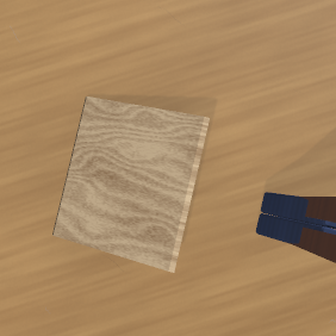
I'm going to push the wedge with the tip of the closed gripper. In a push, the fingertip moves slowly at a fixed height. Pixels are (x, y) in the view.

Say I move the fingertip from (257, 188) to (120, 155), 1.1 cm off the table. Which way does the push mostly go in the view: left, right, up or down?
left

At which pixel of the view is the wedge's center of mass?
(138, 182)

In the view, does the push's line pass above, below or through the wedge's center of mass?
Above it

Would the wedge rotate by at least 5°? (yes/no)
yes
